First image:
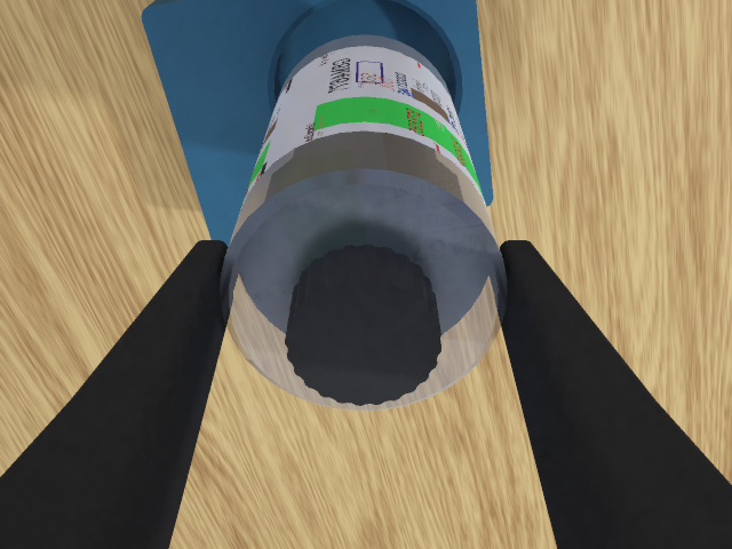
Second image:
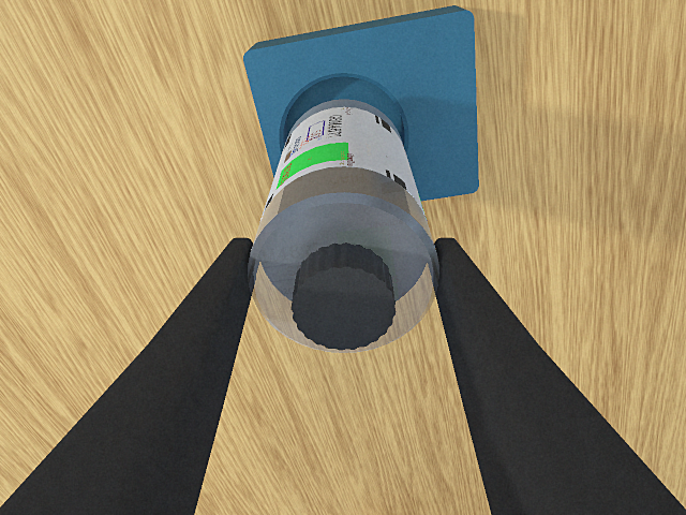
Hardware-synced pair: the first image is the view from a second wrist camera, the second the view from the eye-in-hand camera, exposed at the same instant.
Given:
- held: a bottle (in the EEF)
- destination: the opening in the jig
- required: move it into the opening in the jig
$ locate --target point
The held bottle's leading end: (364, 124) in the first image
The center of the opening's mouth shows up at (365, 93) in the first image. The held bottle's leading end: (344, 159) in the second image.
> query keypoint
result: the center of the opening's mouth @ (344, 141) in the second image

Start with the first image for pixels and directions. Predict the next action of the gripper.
It's lined up and straight, so guide it straight in.
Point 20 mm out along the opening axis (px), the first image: (364, 113)
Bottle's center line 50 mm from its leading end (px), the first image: (364, 192)
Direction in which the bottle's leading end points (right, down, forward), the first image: [0.00, -0.51, 0.86]
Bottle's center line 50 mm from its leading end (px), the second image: (343, 205)
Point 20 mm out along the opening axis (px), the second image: (344, 154)
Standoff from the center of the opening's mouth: 28.0 mm
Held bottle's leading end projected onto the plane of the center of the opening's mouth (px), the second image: (344, 140)
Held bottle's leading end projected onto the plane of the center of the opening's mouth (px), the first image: (364, 96)
